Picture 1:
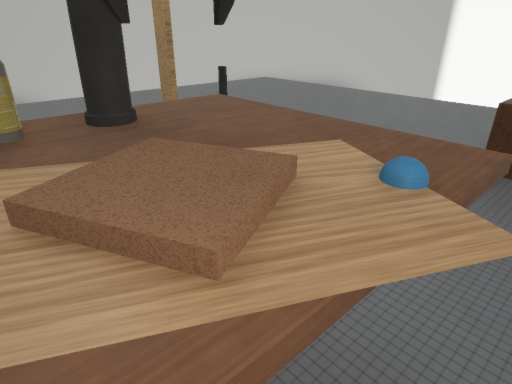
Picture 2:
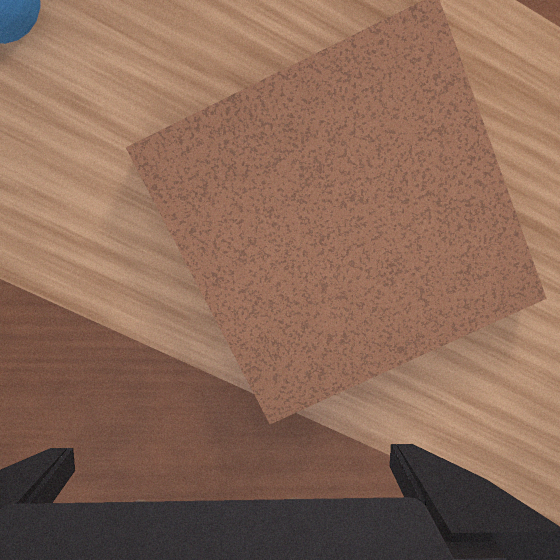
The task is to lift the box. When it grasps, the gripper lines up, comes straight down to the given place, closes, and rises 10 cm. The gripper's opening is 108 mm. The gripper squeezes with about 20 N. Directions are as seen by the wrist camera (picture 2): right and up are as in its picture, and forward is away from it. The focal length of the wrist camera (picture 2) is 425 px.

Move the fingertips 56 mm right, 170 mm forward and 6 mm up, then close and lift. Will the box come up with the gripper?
No

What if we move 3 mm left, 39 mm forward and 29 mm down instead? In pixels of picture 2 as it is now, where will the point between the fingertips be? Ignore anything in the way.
(238, 484)

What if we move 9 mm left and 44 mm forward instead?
(225, 415)

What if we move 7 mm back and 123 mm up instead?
(232, 88)

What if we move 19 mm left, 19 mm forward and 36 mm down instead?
(189, 527)
